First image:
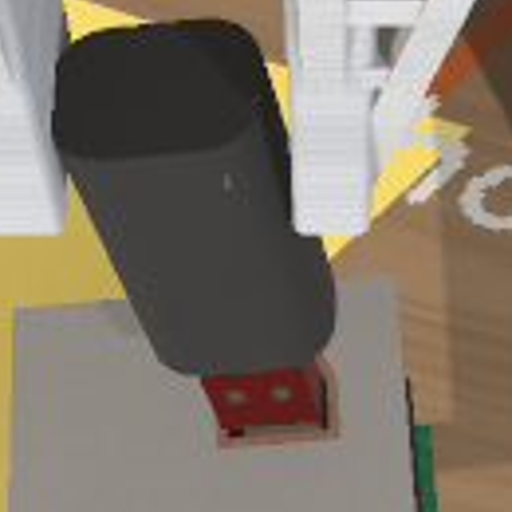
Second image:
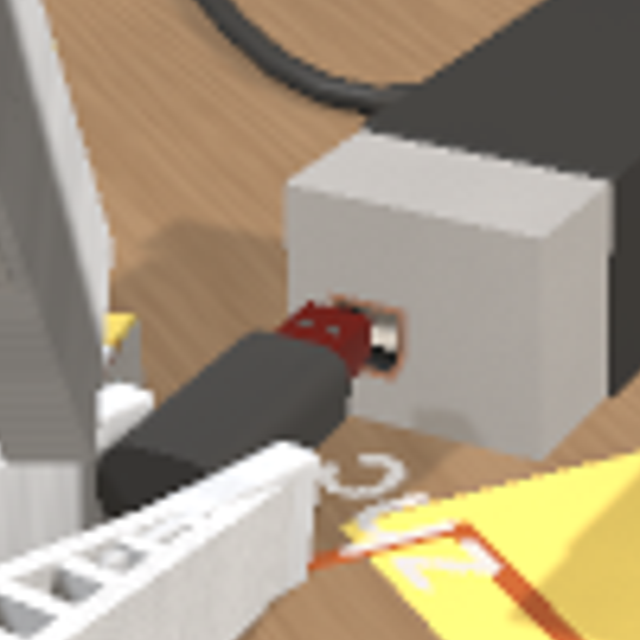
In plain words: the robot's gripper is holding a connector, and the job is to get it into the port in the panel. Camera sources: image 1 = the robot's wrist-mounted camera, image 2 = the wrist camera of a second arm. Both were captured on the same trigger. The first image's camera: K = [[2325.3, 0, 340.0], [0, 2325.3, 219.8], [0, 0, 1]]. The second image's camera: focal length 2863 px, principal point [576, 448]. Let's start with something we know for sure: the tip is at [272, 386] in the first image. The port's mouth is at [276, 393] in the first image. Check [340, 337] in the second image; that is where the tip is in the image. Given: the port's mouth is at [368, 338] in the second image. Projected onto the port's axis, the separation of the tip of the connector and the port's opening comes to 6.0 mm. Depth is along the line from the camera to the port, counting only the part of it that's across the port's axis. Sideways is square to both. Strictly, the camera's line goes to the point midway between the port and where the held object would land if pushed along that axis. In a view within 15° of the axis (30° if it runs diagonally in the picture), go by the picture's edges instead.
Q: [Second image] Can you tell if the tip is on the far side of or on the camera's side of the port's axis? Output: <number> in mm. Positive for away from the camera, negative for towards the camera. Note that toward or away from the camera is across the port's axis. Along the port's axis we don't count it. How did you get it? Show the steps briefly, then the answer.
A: The second image: tip at [340, 337], port at [368, 338]
The first image: tip at [272, 386], port at [276, 393]
Let g be the gap along the axis, d the offset away from the second image's camera, and s the offset downward in the second image
s ≈ -2.1 mm
In the second image it looks 2.4 mm out along the axis: 0.63 g + 0.77 d = 2.4
In the first image it looks -0.2 mm across the axis (right is positive): 0.8 d - 0.61 s = -0.2
Solving: g = 6.1 mm, d = -1.9 mm
Answer: -1.9
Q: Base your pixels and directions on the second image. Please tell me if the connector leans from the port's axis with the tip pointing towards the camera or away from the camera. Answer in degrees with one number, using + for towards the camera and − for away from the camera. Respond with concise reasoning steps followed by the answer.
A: Tip at [340, 337]
30 mm back along its center line: [217, 446]
If it were straight, that would be at [197, 450]
The difference has a component of 18.0 px towards the camera
At about 7.02 px/mm, that's 18.0 / 7.02 = 2.6 mm
Its rear end leans asin(2.6 / 30) = 5° that way, so its tip points away from the camera
Answer: -5
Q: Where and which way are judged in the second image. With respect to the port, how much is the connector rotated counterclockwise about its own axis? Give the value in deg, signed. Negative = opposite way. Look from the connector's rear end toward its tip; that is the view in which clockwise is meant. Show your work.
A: Across its tip, its midline runs from [308, 329] to [372, 345]
Matched to the port, that would run from [308, 331] to [372, 343]
So it's rolled about 3° clockwise
Answer: -3
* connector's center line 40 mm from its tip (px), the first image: [163, 111]
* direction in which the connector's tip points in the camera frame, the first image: [0.15, 0.51, 0.85]
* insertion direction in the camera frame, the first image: [0.07, 0.55, 0.83]
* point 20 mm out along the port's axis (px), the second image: [278, 410]
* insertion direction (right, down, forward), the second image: [0.44, -0.43, 0.79]
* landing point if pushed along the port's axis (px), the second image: [366, 316]
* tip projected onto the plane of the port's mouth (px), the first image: [279, 422]
